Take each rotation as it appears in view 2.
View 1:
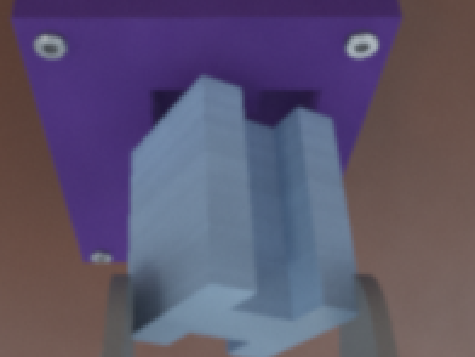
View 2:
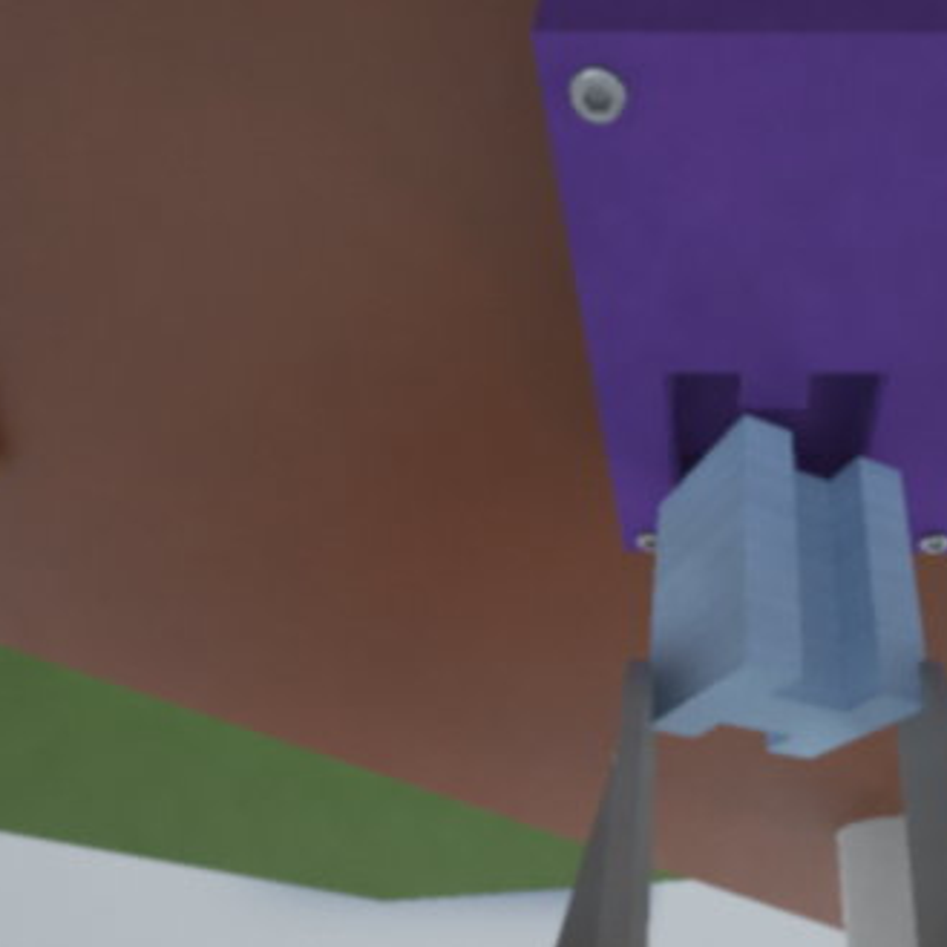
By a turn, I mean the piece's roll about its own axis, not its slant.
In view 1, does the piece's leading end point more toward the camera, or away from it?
away
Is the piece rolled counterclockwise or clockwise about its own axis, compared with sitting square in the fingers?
clockwise
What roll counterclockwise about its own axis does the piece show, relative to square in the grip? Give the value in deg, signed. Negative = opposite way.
-29
